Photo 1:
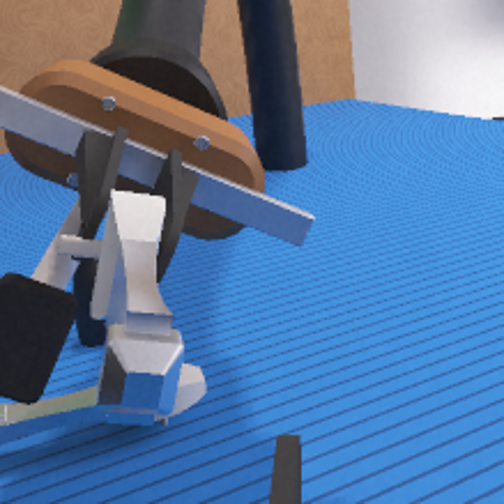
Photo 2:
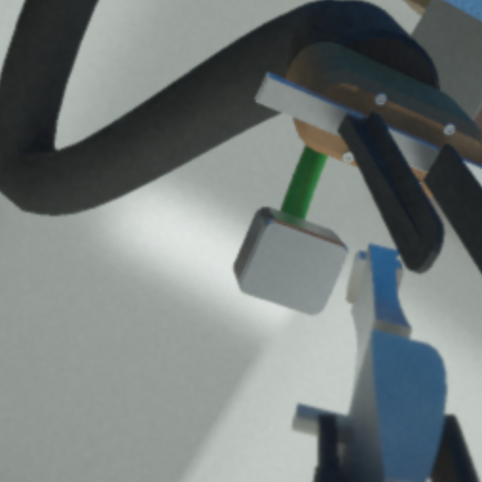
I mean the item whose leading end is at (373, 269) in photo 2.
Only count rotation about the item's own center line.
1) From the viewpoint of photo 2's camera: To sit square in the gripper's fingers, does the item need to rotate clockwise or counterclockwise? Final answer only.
Counterclockwise

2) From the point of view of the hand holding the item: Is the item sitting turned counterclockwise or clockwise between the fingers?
Clockwise

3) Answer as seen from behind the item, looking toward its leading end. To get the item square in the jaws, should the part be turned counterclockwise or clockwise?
Counterclockwise
